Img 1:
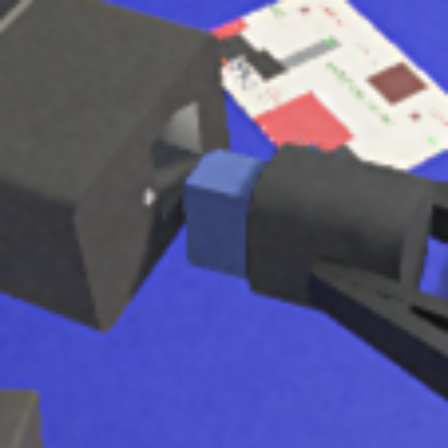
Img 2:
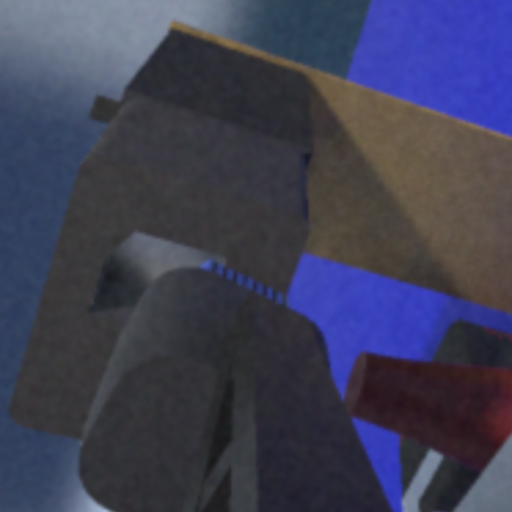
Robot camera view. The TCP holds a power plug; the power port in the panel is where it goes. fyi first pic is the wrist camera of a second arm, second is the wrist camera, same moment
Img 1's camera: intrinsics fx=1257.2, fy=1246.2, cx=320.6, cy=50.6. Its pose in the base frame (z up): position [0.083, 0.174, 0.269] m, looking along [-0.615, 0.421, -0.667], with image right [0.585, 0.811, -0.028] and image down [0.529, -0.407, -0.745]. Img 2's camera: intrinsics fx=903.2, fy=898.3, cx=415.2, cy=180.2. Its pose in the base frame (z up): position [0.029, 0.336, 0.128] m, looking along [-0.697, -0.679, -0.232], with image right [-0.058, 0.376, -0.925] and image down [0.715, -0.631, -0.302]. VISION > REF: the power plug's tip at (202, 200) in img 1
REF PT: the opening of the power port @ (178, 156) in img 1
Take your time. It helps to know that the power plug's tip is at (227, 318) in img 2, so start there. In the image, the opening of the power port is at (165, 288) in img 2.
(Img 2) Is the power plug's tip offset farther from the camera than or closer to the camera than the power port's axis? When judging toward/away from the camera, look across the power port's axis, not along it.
Farther
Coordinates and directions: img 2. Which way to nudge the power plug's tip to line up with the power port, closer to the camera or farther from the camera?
Closer
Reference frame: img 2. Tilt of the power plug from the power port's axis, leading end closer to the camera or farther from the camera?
Farther
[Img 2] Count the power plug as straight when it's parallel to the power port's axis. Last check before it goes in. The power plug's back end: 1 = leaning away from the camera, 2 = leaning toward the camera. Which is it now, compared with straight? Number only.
2
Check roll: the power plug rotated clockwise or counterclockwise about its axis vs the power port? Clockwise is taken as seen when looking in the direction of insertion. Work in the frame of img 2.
Clockwise
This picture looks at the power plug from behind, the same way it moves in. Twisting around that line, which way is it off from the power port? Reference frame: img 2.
Clockwise.
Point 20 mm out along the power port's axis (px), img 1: (292, 194)
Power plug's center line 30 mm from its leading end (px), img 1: (380, 245)
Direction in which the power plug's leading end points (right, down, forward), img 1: [-0.94, -0.20, 0.28]
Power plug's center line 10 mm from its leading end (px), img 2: (223, 349)
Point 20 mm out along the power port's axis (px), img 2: (143, 363)
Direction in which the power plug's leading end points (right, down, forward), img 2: [-0.16, -0.23, 0.96]
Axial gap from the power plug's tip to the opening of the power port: 3.5 mm
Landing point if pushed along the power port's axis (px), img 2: (228, 306)
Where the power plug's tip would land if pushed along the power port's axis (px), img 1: (183, 193)
